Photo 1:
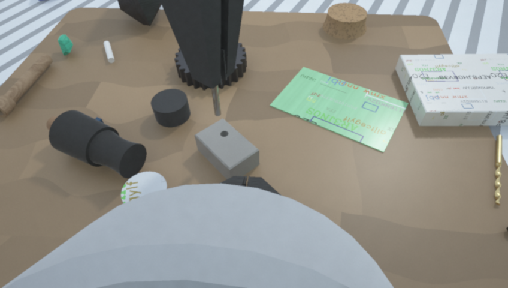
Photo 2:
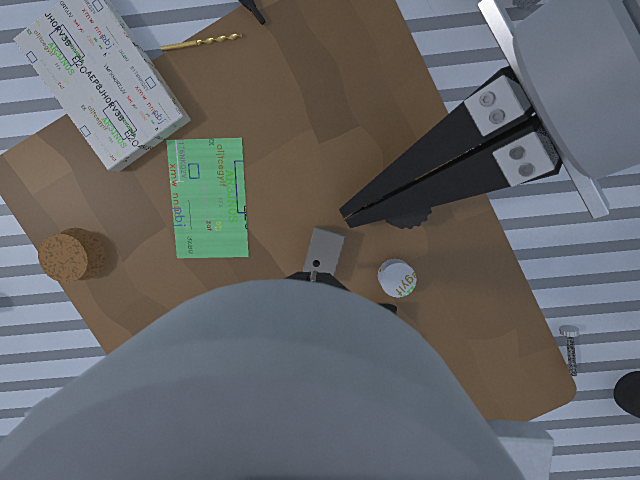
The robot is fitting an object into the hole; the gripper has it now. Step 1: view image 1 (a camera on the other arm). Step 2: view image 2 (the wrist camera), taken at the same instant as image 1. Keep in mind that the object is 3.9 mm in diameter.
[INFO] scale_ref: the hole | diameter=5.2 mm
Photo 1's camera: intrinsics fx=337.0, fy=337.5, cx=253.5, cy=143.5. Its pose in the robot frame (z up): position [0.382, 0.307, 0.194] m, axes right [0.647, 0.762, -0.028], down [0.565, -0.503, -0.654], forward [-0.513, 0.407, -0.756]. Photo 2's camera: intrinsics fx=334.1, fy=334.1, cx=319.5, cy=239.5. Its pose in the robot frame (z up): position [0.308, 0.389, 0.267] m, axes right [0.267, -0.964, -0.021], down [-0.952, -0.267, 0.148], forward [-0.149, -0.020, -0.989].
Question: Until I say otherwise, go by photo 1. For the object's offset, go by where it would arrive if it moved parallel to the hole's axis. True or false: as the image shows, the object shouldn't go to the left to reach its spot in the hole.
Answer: True
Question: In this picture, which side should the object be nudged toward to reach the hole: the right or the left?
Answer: It should be nudged toward the right.
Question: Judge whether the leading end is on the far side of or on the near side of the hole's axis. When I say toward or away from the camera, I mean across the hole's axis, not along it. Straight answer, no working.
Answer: Far side
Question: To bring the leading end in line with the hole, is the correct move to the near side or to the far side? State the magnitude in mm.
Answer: Near side, 2.4 mm
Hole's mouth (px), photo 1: [224, 133]
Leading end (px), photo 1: [218, 114]
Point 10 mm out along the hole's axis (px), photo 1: [222, 122]
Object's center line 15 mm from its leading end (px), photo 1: [215, 95]
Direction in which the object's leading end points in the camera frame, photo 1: [0.01, 0.65, 0.76]
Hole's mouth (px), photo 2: [316, 263]
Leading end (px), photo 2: [315, 273]
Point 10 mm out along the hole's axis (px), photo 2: [315, 266]
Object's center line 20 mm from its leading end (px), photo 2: [313, 280]
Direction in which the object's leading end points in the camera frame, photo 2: [0.02, -0.13, 0.99]
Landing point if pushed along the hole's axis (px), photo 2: [315, 268]
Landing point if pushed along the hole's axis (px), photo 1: [220, 131]
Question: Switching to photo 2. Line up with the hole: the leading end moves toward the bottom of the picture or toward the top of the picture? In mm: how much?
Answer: Up, 3.2 mm
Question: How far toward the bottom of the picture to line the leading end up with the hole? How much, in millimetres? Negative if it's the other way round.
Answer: -3.2
